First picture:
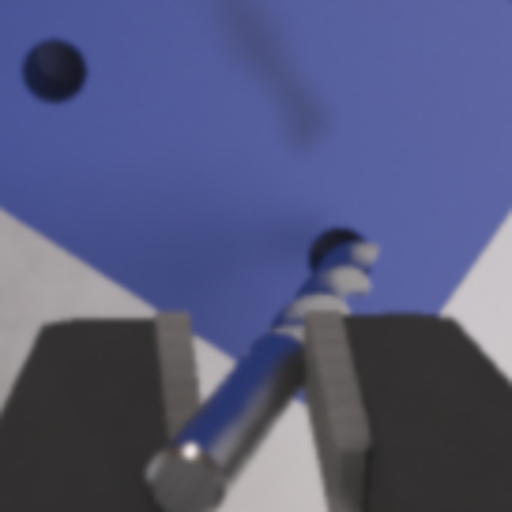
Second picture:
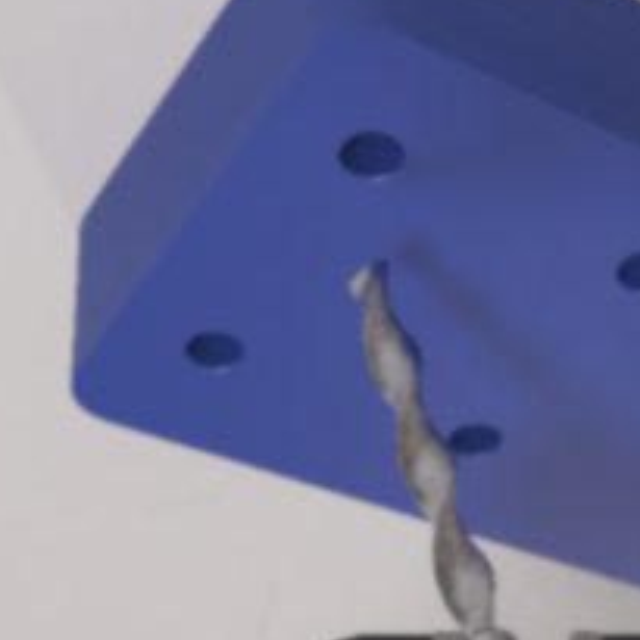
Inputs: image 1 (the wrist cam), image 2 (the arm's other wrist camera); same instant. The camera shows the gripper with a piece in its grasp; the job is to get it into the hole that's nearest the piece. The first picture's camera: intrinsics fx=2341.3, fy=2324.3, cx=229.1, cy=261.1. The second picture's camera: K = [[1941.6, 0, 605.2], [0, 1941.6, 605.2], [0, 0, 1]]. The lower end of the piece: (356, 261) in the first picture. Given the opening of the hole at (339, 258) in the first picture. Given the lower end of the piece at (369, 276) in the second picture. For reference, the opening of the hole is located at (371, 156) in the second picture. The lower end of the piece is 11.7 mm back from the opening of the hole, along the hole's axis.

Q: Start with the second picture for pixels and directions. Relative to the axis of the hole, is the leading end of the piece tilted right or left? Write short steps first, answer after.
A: Leading end at (369, 276)
30 mm back along its center line: (462, 568)
If it were straight, that would be at (383, 581)
The difference has a component of 79.3 px right
At about 13.5 px/mm, that's 79.3 / 13.5 = 5.9 mm
Its back end leans asin(5.9 / 30) = 11° that way, so its leading end points left
Answer: Left
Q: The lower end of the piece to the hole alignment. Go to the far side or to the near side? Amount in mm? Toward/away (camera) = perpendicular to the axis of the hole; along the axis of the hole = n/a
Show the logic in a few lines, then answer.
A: Leading end at (369, 276), hole at (371, 156)
Gap along the axis ≈ 11.7 mm
Pushed straight in, it lands at (364, 172)
Its miss has a component of 16.1 px to the far side
Scale that way ≈ 8.53 px/mm
Offset = 16.1 / 8.53 = 1.9 mm
Answer: Near side, 1.9 mm
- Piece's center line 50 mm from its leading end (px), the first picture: (242, 411)
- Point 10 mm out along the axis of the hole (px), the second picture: (376, 244)
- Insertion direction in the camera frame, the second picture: [-0.10, -0.84, 0.53]
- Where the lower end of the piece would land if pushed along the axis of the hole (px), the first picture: (348, 237)
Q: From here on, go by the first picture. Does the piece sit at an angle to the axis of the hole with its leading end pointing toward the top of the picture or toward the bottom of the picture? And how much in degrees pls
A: 0 degrees
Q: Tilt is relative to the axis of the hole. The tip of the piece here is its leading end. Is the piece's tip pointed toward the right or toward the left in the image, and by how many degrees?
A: Toward the right, 11°
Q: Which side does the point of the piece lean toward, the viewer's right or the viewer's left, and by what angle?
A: The viewer's right, 11°
